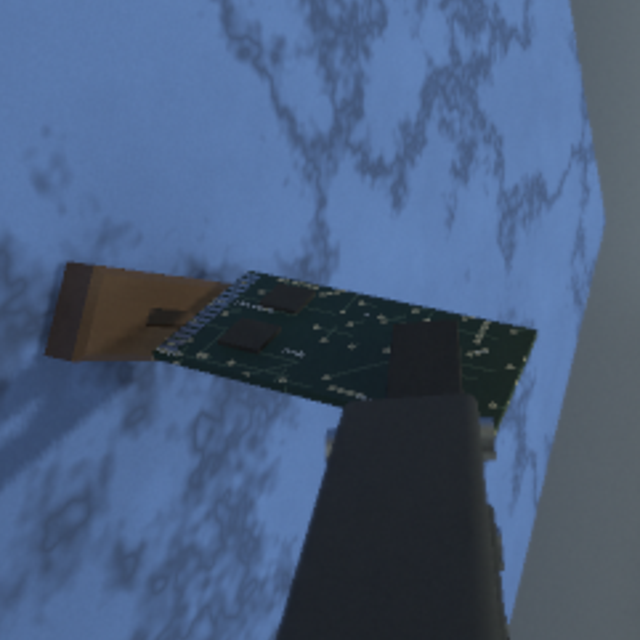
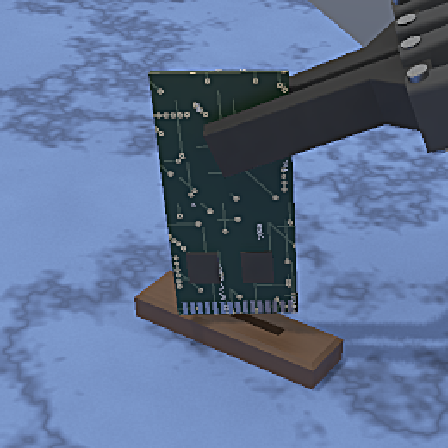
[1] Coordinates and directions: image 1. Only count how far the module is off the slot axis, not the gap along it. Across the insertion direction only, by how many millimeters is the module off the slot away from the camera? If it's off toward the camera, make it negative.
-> -4.6 mm

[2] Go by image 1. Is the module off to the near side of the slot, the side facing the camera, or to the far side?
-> near

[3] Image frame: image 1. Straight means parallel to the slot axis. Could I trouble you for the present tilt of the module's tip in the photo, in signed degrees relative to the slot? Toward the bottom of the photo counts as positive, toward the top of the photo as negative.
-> -2.7°

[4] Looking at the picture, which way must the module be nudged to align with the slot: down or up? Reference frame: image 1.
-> Down

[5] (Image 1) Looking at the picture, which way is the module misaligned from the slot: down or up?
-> Up

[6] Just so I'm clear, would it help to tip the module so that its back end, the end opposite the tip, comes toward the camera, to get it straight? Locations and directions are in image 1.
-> Yes

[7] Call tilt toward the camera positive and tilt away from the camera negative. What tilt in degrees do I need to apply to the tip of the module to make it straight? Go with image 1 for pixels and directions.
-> -6.4°

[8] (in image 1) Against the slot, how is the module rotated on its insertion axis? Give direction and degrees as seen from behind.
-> Anticlockwise 31.4°

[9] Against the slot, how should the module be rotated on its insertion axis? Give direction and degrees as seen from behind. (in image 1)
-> Clockwise 31.4°

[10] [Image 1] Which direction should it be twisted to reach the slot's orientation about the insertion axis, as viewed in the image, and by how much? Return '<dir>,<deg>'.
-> clockwise,31.4
